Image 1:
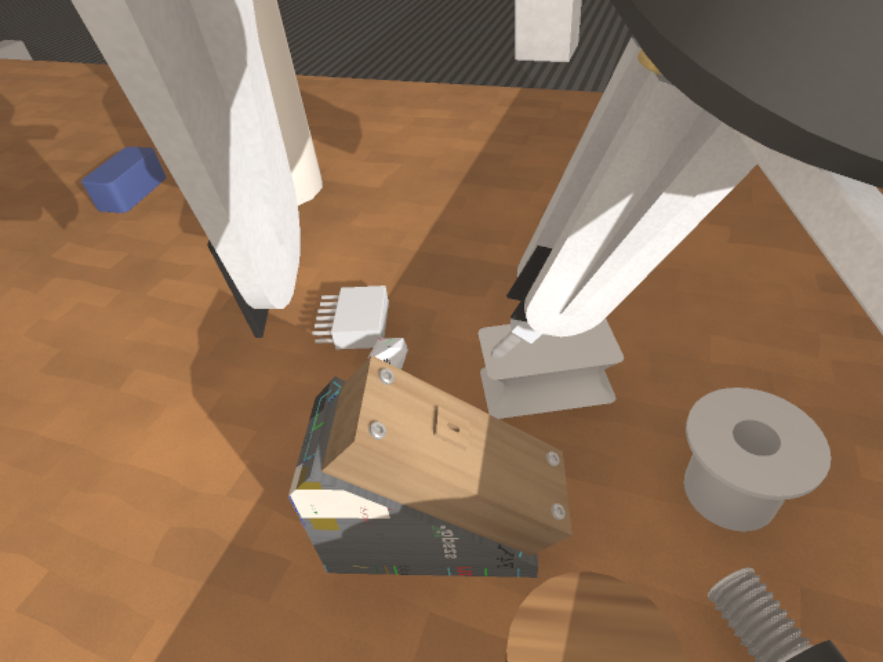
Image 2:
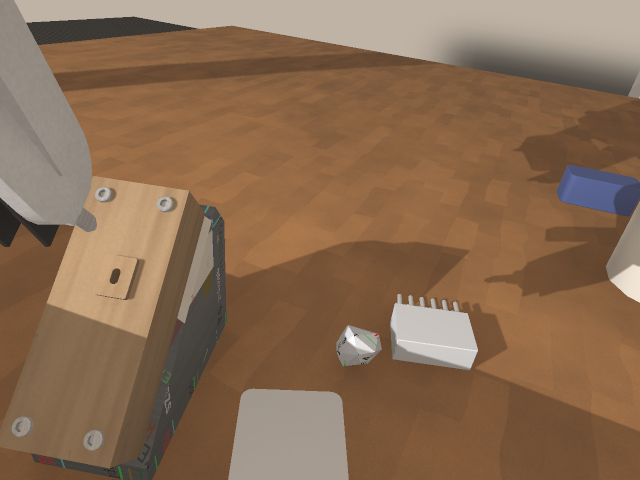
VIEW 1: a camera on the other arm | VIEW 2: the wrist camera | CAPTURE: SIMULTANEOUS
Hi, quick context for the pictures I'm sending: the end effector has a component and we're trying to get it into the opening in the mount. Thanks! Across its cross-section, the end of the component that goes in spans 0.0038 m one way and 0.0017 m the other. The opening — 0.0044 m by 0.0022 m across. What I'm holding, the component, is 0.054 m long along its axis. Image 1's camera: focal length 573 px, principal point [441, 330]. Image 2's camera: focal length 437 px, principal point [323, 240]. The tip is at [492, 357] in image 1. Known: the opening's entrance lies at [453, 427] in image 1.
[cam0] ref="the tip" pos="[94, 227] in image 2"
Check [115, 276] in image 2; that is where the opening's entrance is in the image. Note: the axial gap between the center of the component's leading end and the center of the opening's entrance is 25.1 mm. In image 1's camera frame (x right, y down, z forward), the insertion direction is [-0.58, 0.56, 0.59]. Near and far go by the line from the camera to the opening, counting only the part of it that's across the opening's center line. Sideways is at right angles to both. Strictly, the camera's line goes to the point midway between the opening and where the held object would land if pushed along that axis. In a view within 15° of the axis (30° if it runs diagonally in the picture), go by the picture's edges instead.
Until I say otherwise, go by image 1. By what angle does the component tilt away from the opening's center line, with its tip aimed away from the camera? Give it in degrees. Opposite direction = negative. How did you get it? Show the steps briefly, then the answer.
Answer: Tip at [492, 357]
10 mm back along its center line: [517, 334]
If it were straight, that would be at [517, 335]
The difference has a component of 0.8 px further from the camera
At about 2.04 px/mm, that's 0.8 / 2.04 = 0.4 mm
Its tail end leans asin(0.4 / 10) = 2° that way, so its tip points nearer to the camera
Final answer: -2
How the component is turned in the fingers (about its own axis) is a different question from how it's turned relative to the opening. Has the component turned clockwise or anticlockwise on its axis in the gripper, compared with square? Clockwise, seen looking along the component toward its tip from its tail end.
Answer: clockwise
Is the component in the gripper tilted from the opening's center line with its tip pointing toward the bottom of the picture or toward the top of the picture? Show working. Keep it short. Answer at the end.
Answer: Tip at [492, 357]
10 mm back along its center line: [517, 334]
If it were straight, that would be at [517, 335]
The difference has a component of 1.2 px toward the top of the picture
At about 3.97 px/mm, that's 1.2 / 3.97 = 0.3 mm
Its tail end leans asin(0.3 / 10) = 2° that way, so its tip points toward the bottom of the picture
Final answer: down
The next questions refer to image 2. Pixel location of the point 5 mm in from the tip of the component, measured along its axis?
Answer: [84, 219]
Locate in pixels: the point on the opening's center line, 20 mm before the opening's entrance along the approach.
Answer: [74, 255]
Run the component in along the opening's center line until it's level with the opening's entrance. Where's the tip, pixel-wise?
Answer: [141, 258]
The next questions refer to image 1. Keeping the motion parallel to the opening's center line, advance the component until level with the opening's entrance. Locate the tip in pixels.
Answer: [437, 403]
